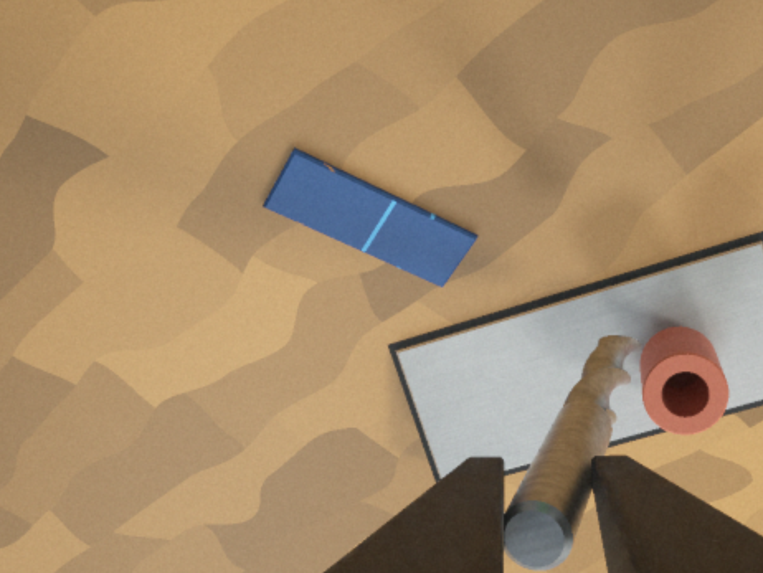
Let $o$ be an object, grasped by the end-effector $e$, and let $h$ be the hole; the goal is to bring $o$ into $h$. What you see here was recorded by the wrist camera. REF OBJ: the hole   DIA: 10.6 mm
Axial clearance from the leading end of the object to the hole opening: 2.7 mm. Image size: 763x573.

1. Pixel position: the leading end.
(619, 345)
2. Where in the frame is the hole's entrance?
(685, 394)
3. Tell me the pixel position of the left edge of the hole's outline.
(661, 393)
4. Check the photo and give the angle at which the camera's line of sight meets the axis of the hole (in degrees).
16
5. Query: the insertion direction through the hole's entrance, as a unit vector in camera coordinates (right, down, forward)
[0.11, -0.21, 0.97]
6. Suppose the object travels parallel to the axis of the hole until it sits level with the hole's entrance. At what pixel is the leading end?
(619, 342)
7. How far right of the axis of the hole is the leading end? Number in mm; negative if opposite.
-14.8
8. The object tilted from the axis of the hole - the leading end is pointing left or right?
right
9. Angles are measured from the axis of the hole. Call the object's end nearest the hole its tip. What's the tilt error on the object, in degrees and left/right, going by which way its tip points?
6° right
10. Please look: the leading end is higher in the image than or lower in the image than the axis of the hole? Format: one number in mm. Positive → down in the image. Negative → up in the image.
-11.6
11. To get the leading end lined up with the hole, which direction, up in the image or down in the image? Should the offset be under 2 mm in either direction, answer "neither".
down
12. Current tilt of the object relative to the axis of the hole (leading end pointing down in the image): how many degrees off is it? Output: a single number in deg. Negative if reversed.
-2
